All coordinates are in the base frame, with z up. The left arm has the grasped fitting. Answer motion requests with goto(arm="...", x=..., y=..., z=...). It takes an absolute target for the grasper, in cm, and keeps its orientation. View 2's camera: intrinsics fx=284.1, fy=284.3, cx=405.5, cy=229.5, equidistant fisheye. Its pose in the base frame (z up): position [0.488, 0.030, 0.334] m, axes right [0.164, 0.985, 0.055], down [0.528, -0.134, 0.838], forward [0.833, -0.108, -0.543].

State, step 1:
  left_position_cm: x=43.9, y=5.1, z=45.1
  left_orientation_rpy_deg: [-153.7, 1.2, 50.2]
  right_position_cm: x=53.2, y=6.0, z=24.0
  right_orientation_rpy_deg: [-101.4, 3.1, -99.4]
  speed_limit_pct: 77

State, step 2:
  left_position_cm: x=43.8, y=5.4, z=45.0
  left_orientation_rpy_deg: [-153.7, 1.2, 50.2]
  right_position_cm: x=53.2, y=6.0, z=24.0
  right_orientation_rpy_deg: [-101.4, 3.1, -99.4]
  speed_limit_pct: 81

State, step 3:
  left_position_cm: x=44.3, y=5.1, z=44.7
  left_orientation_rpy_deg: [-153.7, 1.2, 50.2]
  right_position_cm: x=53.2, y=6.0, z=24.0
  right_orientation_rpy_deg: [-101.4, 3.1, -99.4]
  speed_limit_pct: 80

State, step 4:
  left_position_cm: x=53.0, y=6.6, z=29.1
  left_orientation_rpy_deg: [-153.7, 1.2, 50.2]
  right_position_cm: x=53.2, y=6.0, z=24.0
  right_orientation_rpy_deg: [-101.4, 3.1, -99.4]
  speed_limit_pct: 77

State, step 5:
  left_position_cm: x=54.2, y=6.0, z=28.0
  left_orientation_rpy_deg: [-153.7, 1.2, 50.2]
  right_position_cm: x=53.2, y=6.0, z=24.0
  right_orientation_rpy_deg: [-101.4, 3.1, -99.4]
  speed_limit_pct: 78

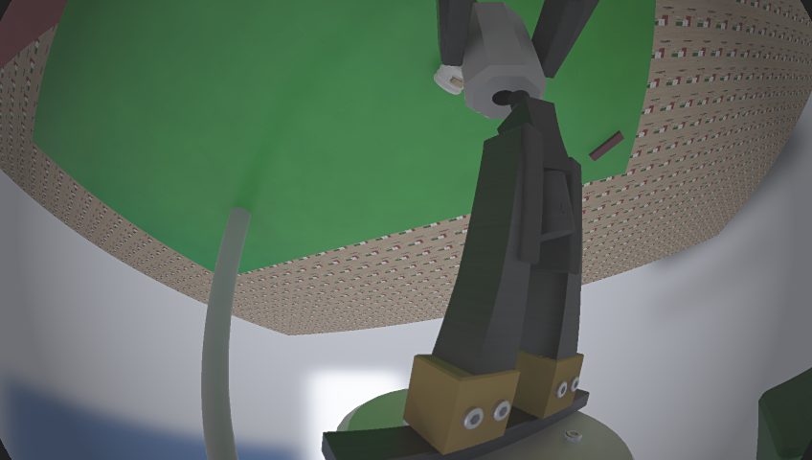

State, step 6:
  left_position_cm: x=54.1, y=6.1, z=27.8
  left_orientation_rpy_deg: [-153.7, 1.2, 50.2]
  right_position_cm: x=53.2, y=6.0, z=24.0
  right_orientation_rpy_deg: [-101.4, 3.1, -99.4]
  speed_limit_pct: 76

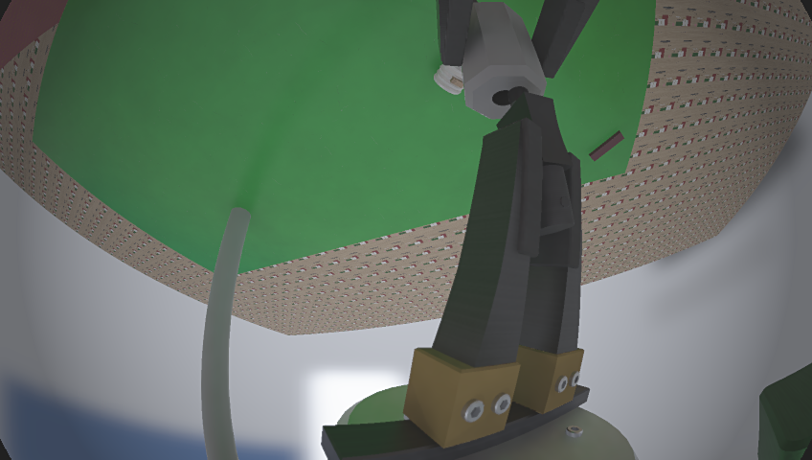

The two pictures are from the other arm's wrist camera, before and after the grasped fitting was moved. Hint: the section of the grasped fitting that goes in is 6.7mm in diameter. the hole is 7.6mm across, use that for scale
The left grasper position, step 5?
x=54.2, y=6.0, z=28.0
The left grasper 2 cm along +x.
goto(arm="left", x=56.1, y=6.1, z=27.8)
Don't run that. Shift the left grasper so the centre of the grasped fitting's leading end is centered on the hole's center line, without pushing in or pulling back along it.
goto(arm="left", x=54.5, y=5.8, z=27.6)
